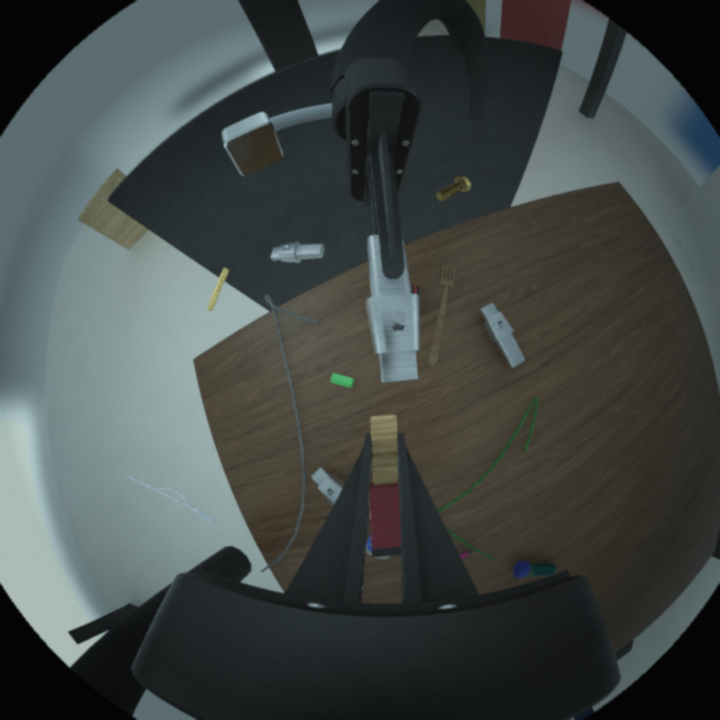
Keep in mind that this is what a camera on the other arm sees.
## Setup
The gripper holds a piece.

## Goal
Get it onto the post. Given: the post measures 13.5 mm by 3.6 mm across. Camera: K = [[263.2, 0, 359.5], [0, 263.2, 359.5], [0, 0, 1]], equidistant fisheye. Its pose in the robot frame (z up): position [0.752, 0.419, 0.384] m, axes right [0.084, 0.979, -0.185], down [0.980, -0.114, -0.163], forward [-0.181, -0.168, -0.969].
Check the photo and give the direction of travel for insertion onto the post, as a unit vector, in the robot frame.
[0.98, -0.07, -0.19]

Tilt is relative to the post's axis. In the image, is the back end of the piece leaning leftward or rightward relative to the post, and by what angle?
Leftward, 2°

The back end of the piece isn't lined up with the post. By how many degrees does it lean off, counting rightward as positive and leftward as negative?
-2°

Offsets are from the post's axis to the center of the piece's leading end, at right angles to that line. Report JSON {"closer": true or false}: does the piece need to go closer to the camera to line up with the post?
{"closer": true}

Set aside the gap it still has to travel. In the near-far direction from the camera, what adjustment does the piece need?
Move it nearer the camera.

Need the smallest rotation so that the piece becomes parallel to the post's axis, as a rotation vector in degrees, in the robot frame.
[0, 1, -2]

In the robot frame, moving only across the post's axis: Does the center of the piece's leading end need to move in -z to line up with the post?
No

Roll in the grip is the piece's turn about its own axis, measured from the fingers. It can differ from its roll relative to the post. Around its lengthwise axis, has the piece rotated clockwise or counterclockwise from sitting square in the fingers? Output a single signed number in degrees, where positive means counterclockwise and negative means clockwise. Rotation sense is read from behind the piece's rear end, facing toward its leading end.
0

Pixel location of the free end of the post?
(383, 415)

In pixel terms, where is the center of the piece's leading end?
(399, 380)

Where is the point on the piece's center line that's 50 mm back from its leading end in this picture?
(391, 296)

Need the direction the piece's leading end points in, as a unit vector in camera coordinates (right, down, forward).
[0.08, 1.00, -0.01]

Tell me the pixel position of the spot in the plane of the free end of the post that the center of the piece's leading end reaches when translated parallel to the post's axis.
(400, 408)

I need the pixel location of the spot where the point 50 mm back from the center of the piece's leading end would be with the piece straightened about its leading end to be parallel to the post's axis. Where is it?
(394, 295)

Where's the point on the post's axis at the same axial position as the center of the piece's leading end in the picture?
(382, 384)

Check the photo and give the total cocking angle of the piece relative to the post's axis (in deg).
2°
